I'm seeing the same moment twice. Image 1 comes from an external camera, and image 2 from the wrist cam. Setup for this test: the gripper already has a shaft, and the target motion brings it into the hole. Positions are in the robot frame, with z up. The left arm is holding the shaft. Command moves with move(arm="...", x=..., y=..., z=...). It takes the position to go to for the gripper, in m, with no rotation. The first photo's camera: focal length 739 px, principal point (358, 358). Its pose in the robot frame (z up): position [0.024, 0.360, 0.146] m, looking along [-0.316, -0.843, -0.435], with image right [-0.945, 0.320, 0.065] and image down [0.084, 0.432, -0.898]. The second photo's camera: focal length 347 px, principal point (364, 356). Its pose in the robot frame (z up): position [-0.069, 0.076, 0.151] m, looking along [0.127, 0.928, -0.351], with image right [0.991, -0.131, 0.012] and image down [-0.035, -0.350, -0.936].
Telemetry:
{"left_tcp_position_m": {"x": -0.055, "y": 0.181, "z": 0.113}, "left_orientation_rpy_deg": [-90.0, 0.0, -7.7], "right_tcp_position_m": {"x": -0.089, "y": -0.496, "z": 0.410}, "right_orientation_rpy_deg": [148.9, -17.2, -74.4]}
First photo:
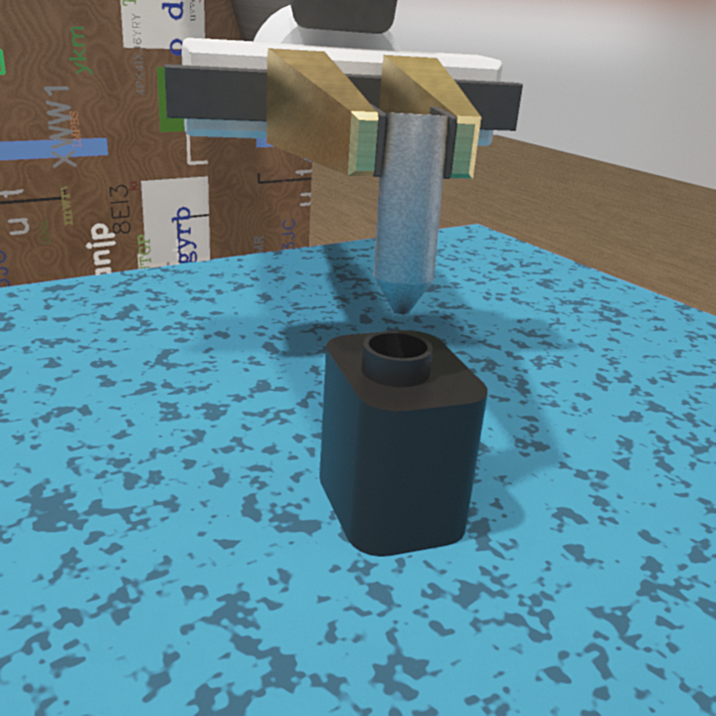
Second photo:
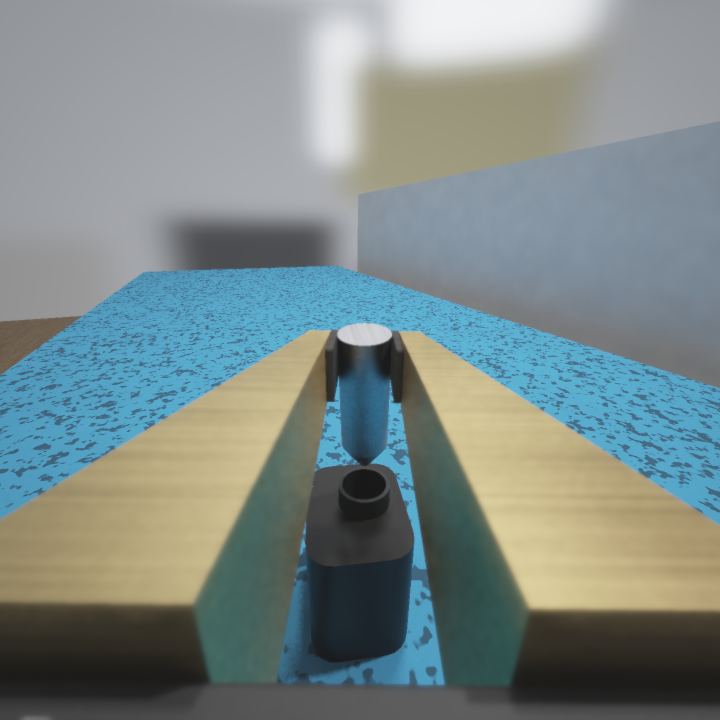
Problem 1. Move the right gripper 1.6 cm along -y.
move(arm="right", x=-0.089, y=-0.512, z=0.410)
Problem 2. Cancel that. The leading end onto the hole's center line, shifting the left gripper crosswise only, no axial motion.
move(arm="left", x=-0.055, y=0.181, z=0.113)
